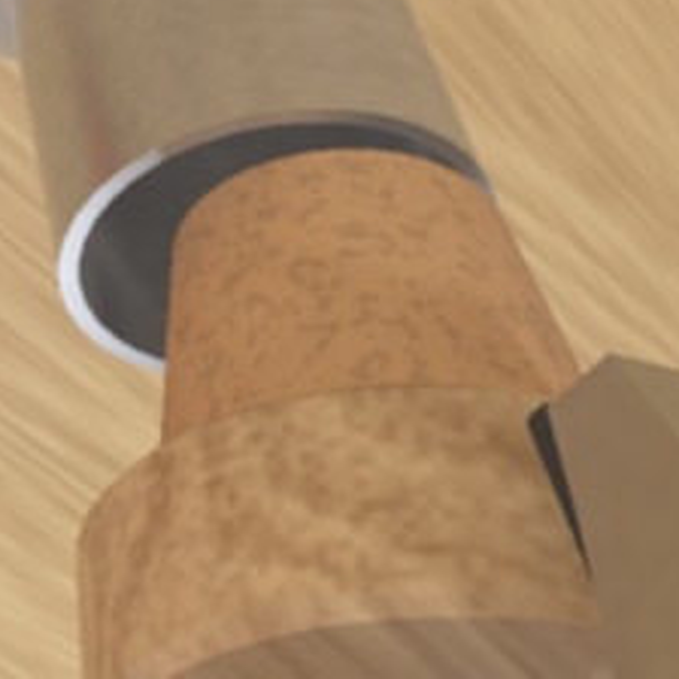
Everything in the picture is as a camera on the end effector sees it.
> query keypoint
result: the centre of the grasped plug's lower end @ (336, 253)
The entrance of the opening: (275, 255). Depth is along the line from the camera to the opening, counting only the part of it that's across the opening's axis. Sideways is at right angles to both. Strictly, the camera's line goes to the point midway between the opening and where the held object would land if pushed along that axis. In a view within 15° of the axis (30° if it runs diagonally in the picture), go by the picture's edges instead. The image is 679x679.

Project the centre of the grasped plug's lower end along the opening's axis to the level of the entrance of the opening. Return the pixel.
(331, 237)
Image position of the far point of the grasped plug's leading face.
(364, 344)
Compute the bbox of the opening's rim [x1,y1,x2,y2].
[77, 122, 478, 371]
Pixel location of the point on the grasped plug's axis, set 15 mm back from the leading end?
(375, 446)
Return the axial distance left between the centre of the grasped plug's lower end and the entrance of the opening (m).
0.0014
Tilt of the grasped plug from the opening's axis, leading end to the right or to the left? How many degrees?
6° right
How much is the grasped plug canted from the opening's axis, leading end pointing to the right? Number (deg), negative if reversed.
+6
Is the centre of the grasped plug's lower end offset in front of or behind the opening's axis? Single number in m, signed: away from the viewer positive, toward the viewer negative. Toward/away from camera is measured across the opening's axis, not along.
-0.0005
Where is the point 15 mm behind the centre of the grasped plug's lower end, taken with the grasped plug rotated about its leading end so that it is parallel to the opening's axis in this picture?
(402, 443)
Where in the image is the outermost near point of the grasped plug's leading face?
(306, 153)
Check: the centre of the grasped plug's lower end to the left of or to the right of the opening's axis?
right
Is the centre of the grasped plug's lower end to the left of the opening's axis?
no
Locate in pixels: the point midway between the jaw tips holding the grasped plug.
(394, 609)
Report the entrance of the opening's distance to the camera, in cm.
13.5 cm
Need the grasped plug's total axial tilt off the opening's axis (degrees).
6
